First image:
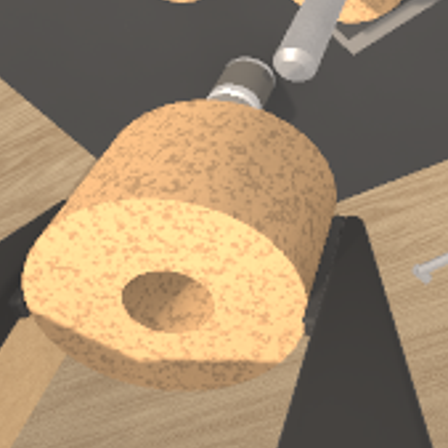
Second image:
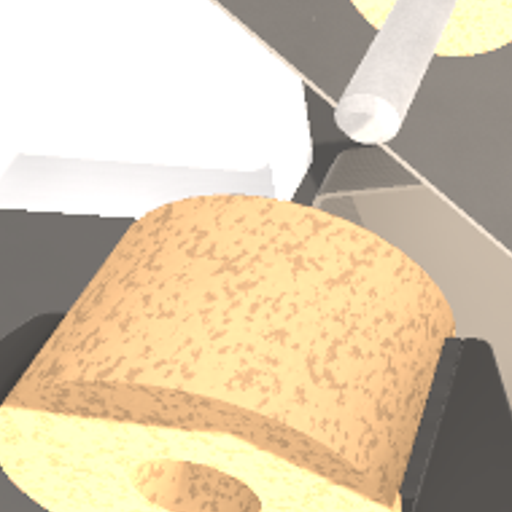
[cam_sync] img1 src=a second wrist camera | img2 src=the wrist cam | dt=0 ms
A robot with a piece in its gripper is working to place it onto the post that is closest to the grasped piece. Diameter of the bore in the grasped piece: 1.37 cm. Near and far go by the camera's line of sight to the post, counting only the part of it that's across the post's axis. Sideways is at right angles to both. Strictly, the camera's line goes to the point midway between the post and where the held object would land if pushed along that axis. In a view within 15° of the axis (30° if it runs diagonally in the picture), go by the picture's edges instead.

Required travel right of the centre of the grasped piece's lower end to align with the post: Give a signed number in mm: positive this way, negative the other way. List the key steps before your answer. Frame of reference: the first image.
Leading end at (222, 191), post at (292, 70)
Gap along the axis ≈ 31.6 mm
Pushed straight on, it lands at (282, 71)
Its miss has a component of 8.4 px left
Scale that way ≈ 4.39 px/mm
Offset = 8.4 / 4.39 = 1.9 mm
=> 1.9
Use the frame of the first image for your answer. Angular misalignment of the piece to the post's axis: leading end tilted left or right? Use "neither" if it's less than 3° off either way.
neither
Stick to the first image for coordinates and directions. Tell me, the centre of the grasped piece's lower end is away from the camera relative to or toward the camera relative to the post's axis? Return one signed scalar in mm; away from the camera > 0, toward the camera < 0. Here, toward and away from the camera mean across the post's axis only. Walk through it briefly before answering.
The first image: leading end at (222, 191), post at (292, 70)
The second image: leading end at (290, 304), post at (362, 127)
Let g be the gap along the axis, d the offset away from the first image's camera, and s the offset to the right in the first image
s ≈ -1.9 mm
In the first image it looks 23.6 mm out along the axis: 0.72 g + 0.7 d + 0.01 s = 23.6
In the second image it looks 21.9 mm out along the axis: 0.72 g - 0.69 d + 0.01 s = 21.9
Solving: g = 31.6 mm, d = 1.2 mm
=> 1.2
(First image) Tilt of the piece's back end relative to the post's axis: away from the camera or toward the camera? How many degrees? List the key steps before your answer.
Leading end at (222, 191)
20 mm back along its center line: (171, 297)
If it were straight, that would be at (166, 305)
The difference has a component of 8.4 px toward the camera
At about 3.72 px/mm, that's 8.4 / 3.72 = 2.3 mm
Its back end leans asin(2.3 / 20) = 7° that way, so its leading end points away from the camera
=> Toward, 7°
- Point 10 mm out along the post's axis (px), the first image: (276, 102)
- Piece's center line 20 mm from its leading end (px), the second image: (200, 483)
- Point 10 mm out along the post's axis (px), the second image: (338, 175)
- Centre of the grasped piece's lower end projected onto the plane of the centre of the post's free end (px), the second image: (377, 126)
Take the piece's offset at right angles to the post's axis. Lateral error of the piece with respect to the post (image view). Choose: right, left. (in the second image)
Right
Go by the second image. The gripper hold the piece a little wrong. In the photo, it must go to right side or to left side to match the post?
Left side
